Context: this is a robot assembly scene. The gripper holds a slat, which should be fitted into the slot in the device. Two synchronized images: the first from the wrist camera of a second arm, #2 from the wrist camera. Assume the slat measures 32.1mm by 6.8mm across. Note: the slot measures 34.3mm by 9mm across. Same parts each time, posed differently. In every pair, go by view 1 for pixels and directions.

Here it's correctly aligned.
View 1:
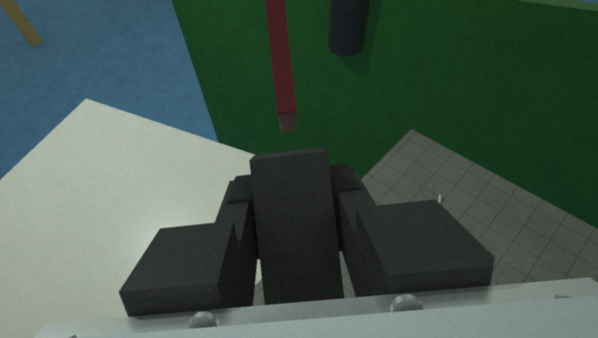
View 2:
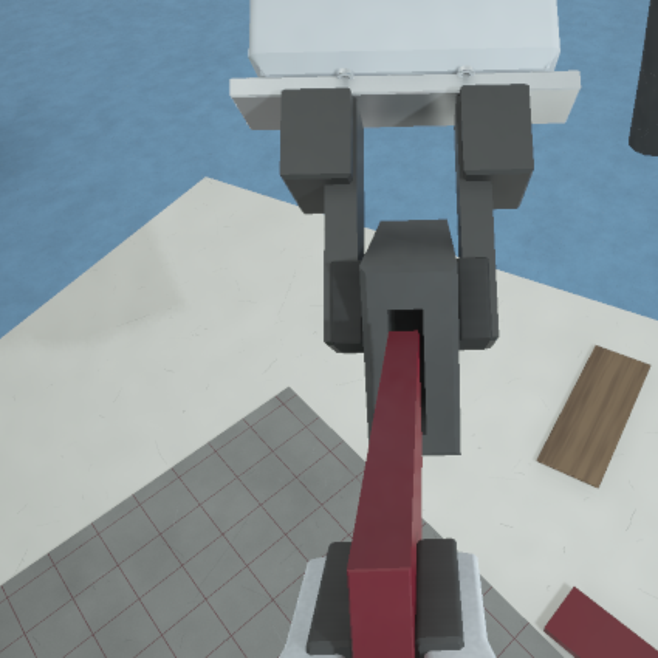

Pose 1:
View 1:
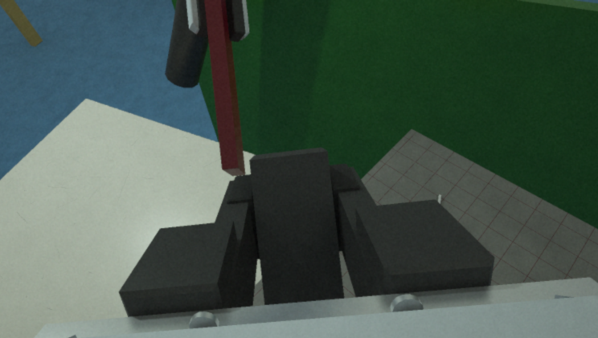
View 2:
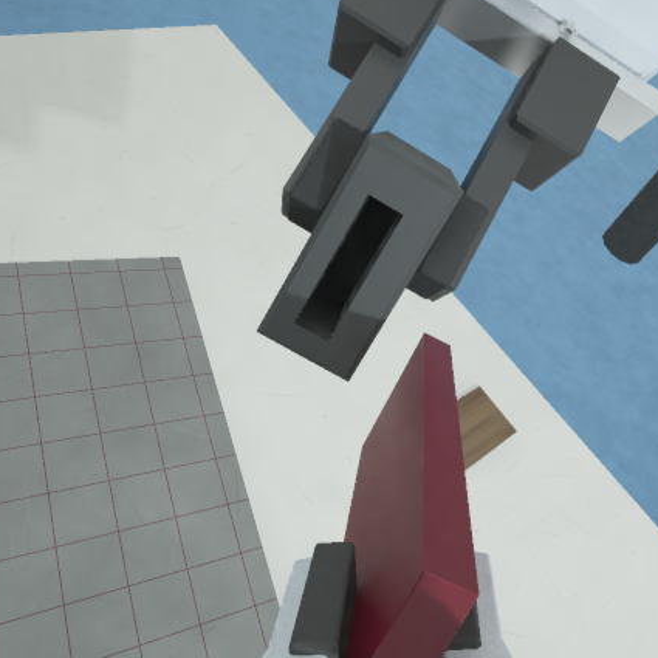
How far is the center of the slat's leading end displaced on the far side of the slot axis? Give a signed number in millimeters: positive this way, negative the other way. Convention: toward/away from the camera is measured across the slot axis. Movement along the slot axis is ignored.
22
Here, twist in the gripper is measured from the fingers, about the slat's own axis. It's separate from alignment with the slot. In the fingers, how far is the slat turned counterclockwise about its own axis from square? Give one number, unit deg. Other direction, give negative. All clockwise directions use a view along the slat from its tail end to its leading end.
-29.2
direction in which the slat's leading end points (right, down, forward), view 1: [0.11, 0.99, -0.04]

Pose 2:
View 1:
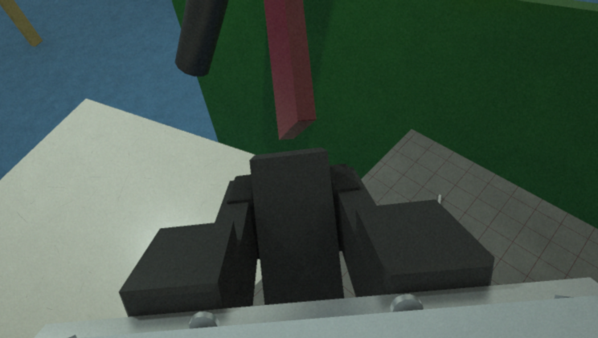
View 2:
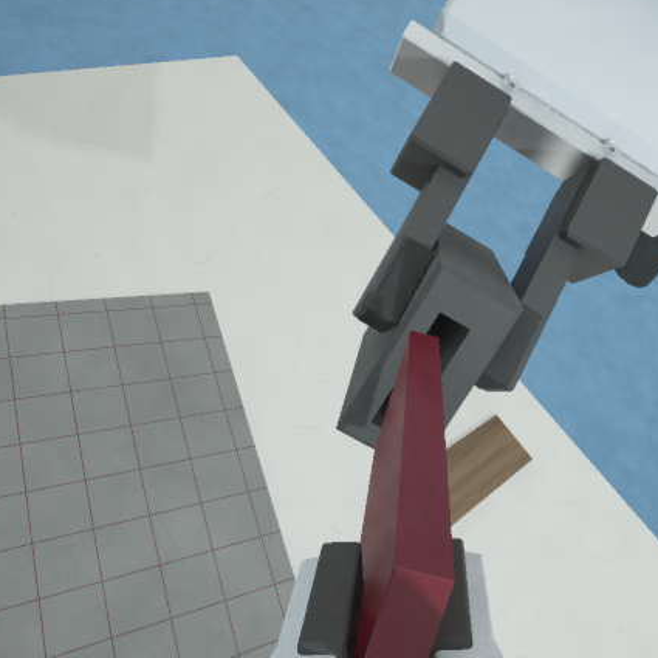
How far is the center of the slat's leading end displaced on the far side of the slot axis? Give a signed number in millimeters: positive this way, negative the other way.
2
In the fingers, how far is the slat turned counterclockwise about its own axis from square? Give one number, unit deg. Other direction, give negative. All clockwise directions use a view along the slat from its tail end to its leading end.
-17.7
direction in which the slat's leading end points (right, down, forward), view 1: [0.11, 0.99, -0.04]

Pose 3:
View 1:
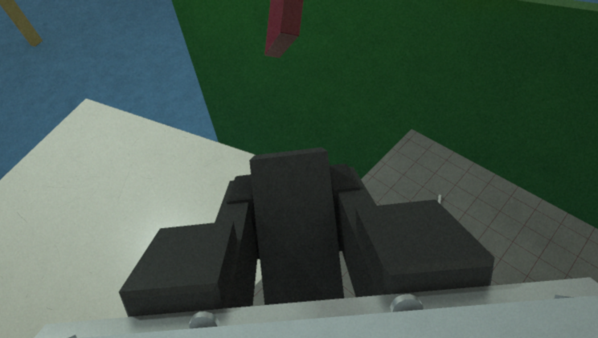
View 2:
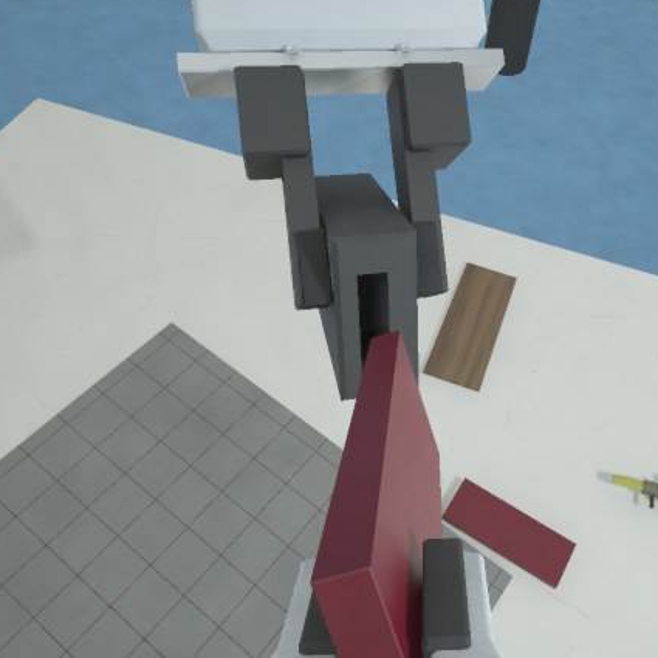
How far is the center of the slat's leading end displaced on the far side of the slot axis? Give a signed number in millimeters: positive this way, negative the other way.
-2
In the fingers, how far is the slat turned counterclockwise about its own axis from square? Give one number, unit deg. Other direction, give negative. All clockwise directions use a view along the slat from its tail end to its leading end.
15.1
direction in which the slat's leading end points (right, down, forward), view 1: [-0.11, 0.99, 0.12]

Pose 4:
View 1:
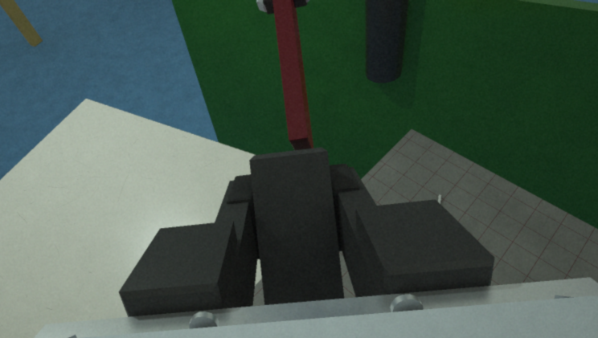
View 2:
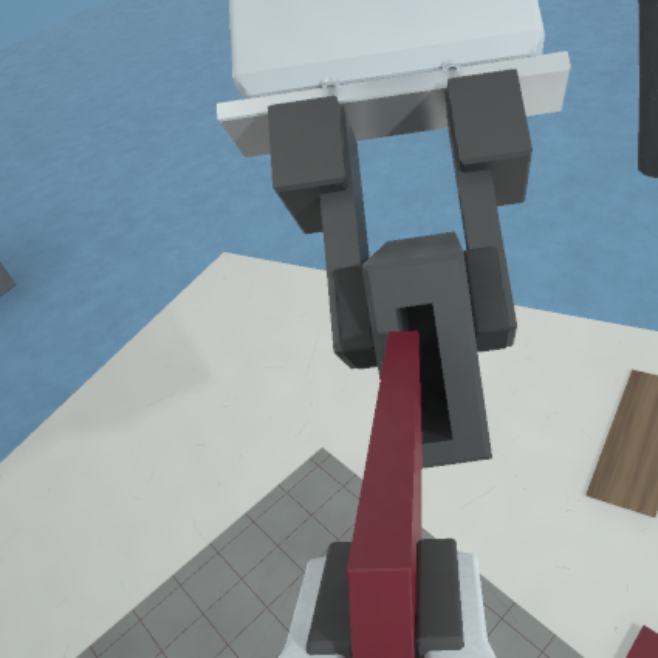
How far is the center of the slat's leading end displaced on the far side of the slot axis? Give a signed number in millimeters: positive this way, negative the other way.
3
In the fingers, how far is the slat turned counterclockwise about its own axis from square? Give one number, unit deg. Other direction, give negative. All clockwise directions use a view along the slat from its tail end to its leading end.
0.0
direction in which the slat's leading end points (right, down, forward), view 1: [0.10, 0.99, -0.13]

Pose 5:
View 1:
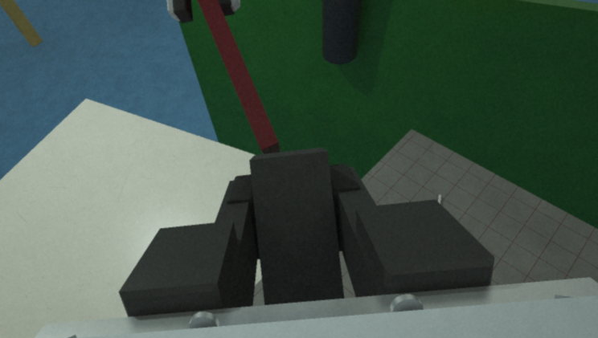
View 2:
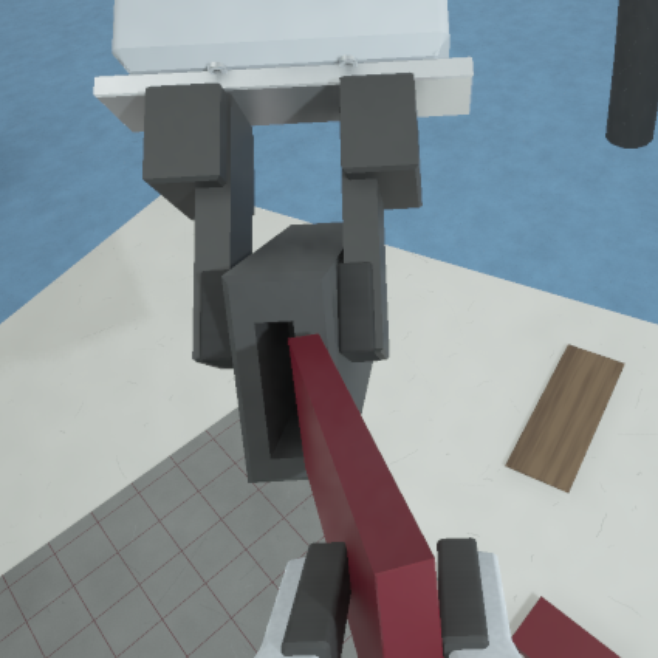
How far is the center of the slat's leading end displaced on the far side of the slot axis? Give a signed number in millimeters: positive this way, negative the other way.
2
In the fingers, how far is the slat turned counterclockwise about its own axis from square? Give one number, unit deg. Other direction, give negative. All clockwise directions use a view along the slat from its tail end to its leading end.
2.8
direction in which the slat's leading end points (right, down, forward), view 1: [0.39, 0.92, -0.07]
